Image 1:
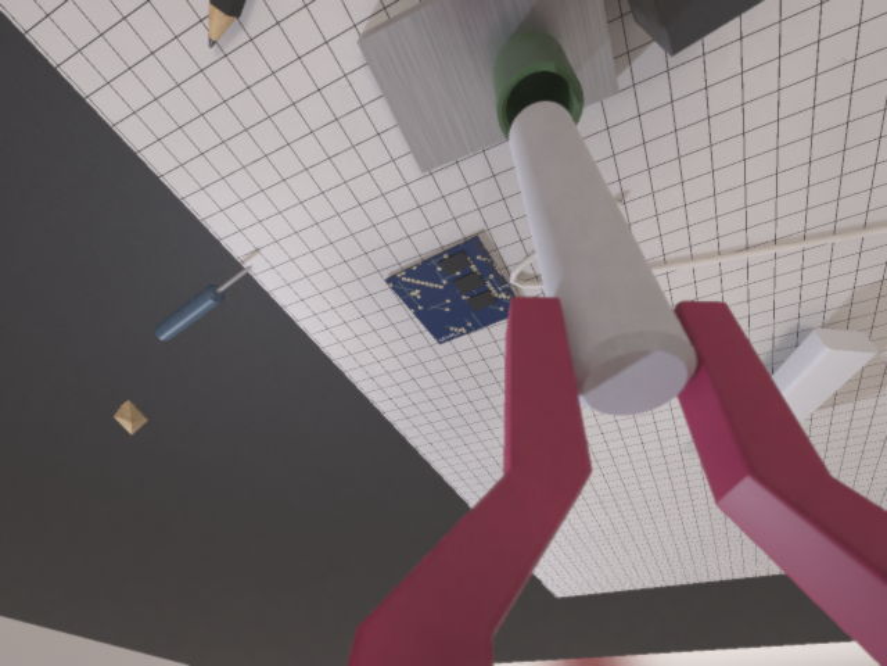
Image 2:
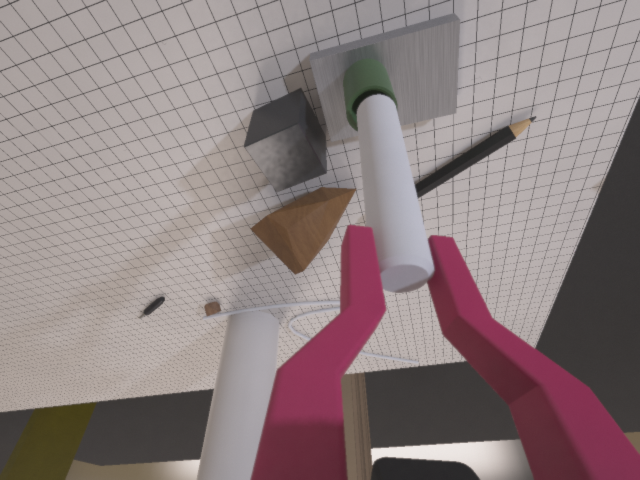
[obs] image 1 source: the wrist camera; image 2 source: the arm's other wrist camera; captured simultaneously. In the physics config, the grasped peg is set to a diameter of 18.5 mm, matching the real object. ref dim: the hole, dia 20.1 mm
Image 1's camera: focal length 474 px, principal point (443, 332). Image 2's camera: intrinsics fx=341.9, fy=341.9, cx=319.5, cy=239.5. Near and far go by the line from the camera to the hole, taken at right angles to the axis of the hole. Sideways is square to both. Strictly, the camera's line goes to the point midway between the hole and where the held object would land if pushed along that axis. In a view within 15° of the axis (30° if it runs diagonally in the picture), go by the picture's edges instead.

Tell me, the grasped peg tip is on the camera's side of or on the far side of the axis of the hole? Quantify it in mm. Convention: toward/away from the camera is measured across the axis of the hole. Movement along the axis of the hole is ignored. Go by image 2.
3.3 mm to the camera's side
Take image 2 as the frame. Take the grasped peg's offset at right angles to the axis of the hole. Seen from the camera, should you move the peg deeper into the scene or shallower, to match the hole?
Deeper
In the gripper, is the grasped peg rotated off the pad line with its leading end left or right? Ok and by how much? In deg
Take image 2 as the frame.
1.4° right
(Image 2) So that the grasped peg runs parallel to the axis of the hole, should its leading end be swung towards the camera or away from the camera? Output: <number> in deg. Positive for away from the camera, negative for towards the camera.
0.8
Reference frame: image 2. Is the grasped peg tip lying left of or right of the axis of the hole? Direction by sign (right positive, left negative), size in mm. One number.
2.0
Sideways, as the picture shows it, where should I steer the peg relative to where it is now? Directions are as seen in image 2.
Further left
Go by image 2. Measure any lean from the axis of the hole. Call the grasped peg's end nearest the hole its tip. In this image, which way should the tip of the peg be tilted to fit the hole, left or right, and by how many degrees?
Left, 2.0 degrees
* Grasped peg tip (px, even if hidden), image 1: (540, 132)
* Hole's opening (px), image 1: (540, 109)
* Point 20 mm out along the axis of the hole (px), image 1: (548, 137)
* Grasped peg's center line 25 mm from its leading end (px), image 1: (554, 170)
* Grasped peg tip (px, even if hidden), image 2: (376, 111)
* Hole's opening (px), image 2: (371, 111)
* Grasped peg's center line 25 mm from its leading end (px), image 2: (380, 141)
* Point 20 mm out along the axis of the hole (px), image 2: (376, 132)
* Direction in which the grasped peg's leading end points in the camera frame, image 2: [0.03, -0.76, 0.65]
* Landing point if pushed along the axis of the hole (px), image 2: (374, 104)
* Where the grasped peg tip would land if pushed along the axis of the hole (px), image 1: (537, 122)
